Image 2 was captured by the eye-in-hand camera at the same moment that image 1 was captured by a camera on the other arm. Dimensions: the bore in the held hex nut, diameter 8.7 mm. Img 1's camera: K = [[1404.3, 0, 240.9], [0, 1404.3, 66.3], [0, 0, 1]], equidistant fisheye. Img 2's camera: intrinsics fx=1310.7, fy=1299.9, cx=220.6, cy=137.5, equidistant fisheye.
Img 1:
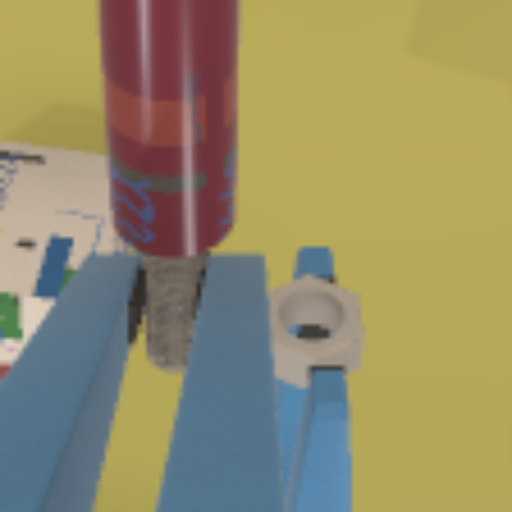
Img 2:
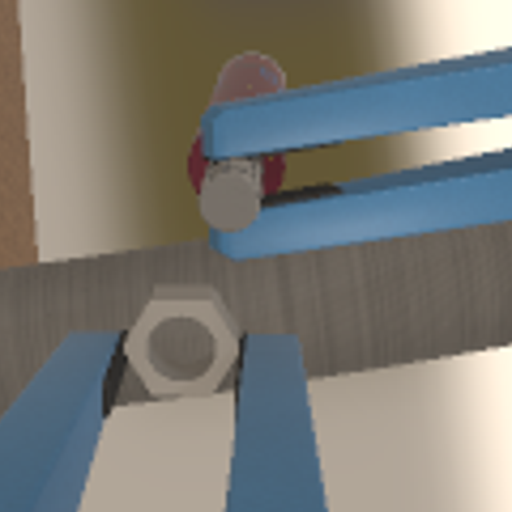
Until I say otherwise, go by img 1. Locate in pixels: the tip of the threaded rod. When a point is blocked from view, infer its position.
(177, 350)

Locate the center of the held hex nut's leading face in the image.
(311, 314)

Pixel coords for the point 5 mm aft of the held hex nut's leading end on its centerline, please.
(309, 339)

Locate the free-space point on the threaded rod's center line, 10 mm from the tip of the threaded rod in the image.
(178, 399)

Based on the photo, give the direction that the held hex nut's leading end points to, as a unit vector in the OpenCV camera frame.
[0.01, -0.78, -0.62]

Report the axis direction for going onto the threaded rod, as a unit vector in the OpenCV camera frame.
[0.01, -0.78, -0.63]

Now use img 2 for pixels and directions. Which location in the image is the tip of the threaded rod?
(229, 203)

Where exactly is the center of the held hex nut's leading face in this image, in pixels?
(184, 331)

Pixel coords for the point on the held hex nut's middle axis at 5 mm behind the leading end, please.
(182, 344)

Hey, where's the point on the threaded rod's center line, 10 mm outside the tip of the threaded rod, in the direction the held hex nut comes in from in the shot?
(225, 222)

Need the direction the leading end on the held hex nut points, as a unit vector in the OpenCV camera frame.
[0.04, -0.17, 0.98]

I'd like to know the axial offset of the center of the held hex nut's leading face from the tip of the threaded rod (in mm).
0.2 mm

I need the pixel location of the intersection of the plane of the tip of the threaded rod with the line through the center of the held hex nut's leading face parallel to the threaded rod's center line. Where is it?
(184, 331)

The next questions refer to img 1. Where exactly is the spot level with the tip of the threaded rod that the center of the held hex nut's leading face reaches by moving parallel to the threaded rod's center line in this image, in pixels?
(311, 313)

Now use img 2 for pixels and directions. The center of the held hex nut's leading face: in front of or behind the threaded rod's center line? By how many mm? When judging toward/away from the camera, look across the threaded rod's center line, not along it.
Behind, 18.0 mm

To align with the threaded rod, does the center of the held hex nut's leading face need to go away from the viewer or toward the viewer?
Toward

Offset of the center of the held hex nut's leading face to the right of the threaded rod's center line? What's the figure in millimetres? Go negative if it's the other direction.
-2.0
